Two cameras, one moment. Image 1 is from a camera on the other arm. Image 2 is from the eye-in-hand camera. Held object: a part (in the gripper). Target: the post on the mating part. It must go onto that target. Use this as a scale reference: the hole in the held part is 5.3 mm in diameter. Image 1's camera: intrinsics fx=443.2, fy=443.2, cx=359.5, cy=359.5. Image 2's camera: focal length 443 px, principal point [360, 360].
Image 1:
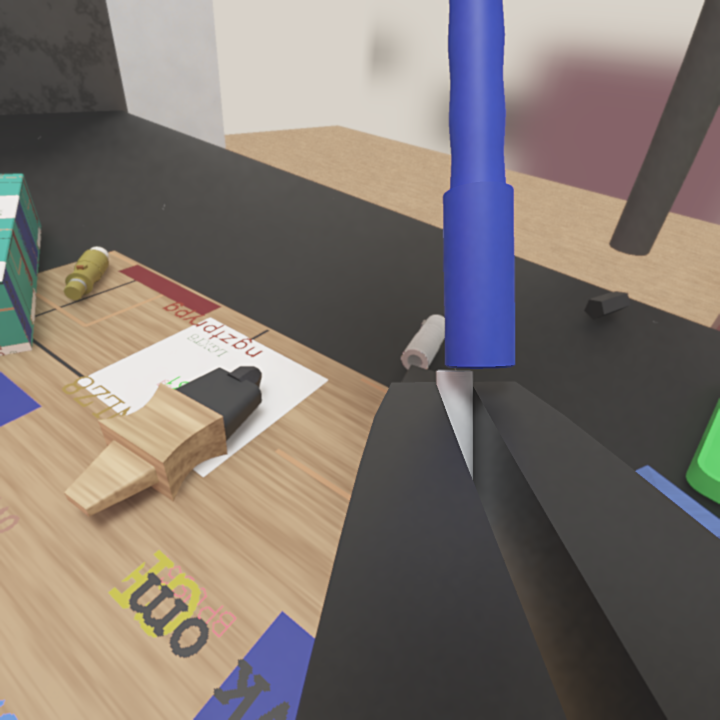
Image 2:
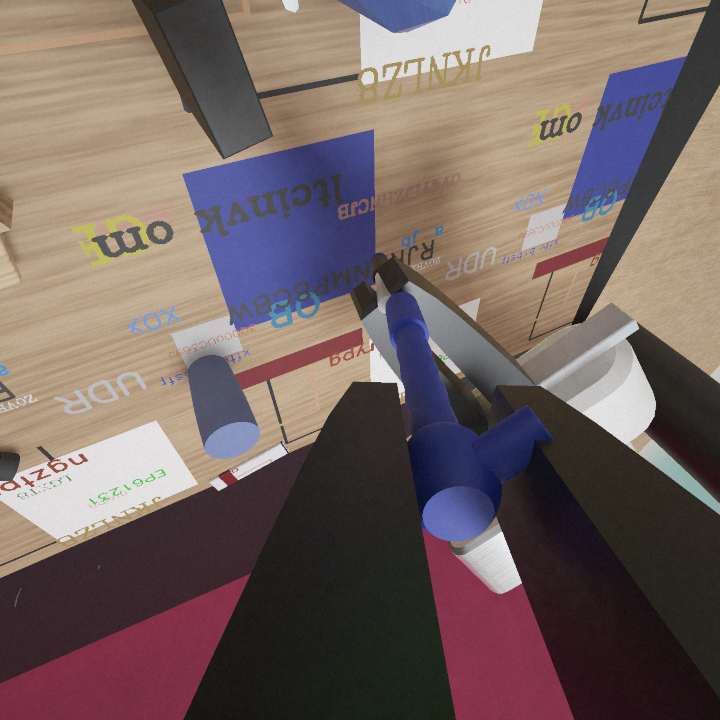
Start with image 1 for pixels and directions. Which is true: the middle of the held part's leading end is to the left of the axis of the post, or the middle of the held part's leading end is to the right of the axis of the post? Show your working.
Leading end at [479, 366], post at [454, 371]
Gap along the axis ≈ 0.7 mm
Pushed straight on, it lands at [479, 371]
Its miss has a component of 25.1 px right
Scale that way ≈ 7.35 px/mm
Offset = 25.1 / 7.35 = 3.4 mm
Answer: right

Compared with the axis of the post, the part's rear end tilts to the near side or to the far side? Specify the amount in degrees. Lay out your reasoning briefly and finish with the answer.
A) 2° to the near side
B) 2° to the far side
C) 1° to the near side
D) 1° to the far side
If it were straight, the part would be seen about 88° from end-on
It's seen about 86° from end-on
Its rear end leans 88 - 86 = 2° to the near side, so its leading end points to the far side
Answer: A

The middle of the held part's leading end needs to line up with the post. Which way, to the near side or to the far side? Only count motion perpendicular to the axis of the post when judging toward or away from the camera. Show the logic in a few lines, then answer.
Image 1: leading end at [479, 366], post at [454, 371]
Image 2: leading end at [401, 307], post at [386, 305]
Let g be the gap along the axis, d the offset away from image 1's camera, and s the offset to the right in image 1
s ≈ 3.4 mm
In image 1 it looks 0.6 mm out along the axis: 1.0 g + 0.04 d = 0.6
In image 2 it looks 1.4 mm out along the axis: 0.26 g - 0.92 d - 0.29 s = 1.4
Solving: g = 0.7 mm, d = -2.4 mm
Answer: far side

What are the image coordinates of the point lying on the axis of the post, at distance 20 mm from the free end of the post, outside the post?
[453, 230]

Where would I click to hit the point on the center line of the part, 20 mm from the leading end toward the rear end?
[477, 218]

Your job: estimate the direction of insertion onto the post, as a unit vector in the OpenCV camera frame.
[0.01, 1.00, 0.02]

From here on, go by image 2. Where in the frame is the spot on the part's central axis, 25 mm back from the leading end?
[410, 339]

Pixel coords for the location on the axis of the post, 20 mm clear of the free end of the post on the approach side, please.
[390, 326]

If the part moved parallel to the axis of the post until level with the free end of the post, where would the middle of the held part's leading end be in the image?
[401, 306]

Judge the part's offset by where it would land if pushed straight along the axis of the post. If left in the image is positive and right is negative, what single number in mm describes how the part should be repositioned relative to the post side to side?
+3.9 mm

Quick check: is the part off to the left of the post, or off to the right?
It's off to the right.

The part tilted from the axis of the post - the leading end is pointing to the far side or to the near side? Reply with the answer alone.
near side
